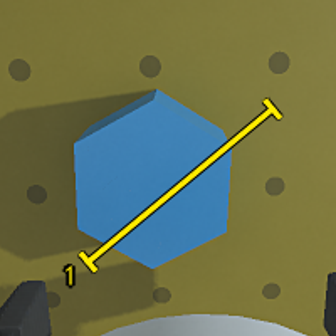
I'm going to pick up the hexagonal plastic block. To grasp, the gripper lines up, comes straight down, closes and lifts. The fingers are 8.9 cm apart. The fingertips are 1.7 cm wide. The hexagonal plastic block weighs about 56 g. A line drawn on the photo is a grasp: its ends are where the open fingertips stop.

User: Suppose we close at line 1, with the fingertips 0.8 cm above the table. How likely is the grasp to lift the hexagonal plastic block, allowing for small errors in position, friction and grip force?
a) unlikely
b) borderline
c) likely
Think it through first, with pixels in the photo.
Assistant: Open fingertips: (88, 262) and (272, 108)
Way in: clear.
The fingers overlap it by 2.3 cm from their tips.
Width at the pads: 5.1 cm
Once gripped, the pads press on it about 10° from head-on.
Weight: about 56 g
Center of mass: (154, 176), 1.0 cm horizontally from the middle of where it's gripped
The pads can hold that.
Answer: c
